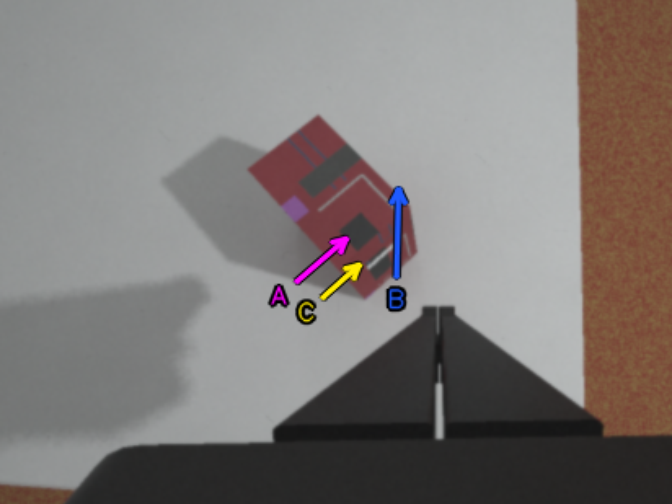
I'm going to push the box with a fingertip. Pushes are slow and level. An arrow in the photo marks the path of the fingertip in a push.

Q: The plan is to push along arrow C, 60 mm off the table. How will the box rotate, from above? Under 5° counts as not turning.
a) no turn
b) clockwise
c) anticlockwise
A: c
